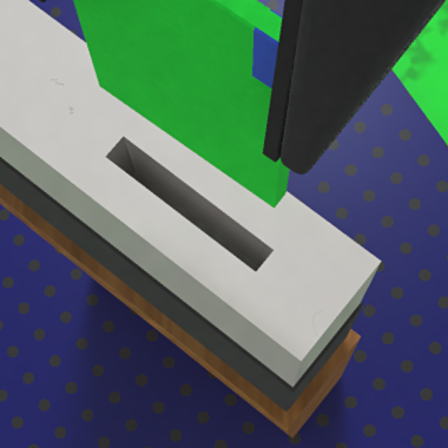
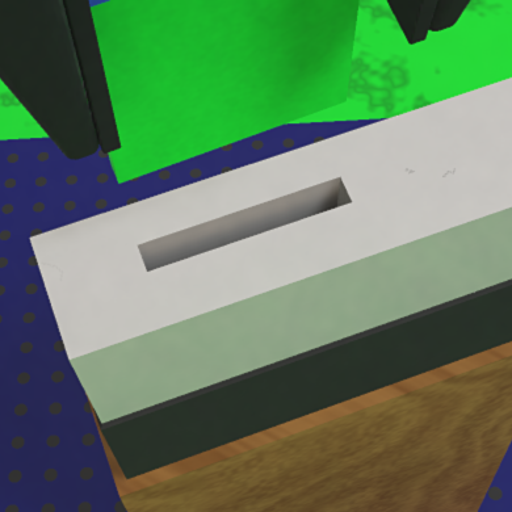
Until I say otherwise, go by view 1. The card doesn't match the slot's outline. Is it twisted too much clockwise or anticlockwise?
anticlockwise

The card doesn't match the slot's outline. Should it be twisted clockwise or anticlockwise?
clockwise

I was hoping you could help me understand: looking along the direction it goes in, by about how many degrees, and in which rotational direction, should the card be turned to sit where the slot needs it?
2° clockwise

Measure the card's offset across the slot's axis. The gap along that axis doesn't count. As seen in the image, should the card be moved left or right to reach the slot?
Left

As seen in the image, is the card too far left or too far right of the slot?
Too far right
